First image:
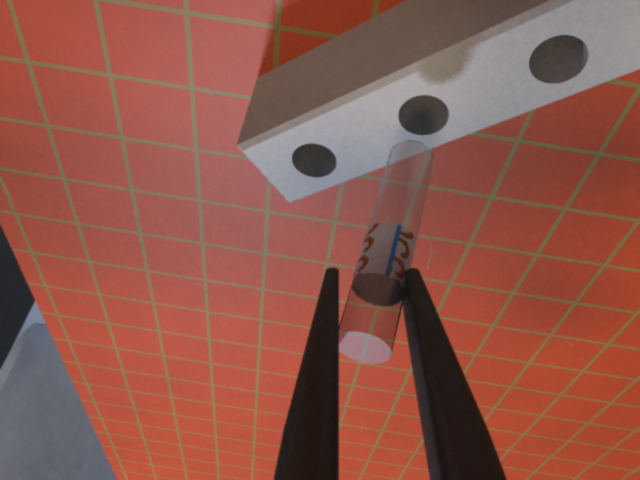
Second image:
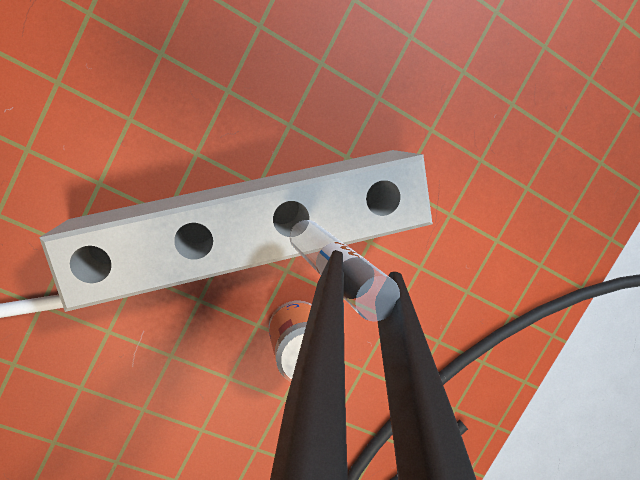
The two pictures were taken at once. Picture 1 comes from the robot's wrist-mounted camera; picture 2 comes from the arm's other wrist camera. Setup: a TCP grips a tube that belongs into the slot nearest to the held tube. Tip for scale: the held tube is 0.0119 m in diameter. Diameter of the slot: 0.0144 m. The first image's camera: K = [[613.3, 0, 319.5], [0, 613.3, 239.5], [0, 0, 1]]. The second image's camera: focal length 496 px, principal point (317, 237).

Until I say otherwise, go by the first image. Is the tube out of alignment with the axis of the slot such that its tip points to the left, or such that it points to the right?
Right

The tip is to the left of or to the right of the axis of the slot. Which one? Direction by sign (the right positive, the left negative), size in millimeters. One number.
-3

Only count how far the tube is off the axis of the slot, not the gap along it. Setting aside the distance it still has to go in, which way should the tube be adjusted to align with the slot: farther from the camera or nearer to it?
Farther

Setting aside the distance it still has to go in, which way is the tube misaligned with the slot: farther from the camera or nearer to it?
Nearer

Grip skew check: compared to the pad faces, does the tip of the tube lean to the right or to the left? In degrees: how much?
14° right
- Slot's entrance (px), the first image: (423, 115)
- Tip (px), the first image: (412, 156)
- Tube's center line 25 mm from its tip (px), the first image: (394, 224)
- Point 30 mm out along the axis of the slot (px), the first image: (422, 190)
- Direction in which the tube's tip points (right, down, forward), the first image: [0.26, -0.74, 0.62]
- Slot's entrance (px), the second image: (291, 219)
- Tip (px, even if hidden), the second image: (305, 235)
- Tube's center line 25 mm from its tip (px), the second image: (329, 256)
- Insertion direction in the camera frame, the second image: [-0.19, -0.22, 0.96]
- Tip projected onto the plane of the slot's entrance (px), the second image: (296, 225)
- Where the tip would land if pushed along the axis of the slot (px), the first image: (413, 110)
